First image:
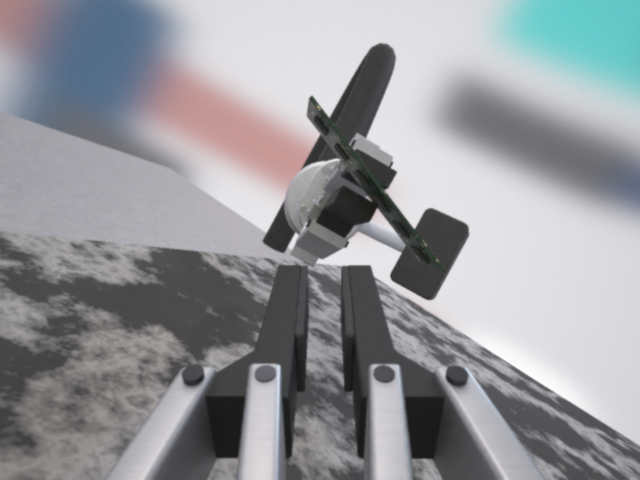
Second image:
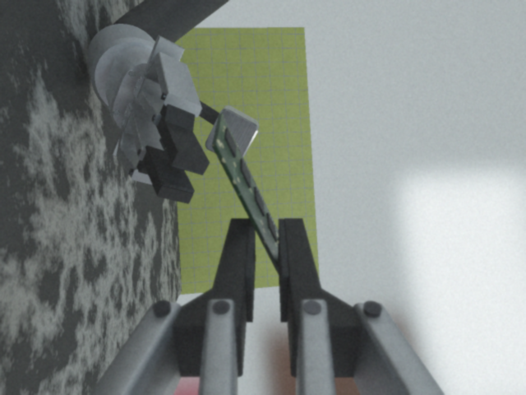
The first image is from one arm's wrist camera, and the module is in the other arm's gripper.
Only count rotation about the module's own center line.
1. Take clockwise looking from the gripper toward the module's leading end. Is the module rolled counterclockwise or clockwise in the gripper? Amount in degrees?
Counterclockwise, 22 degrees
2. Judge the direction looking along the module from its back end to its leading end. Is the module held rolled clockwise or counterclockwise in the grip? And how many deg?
Counterclockwise, 22 degrees
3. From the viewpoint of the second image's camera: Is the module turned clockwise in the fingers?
No
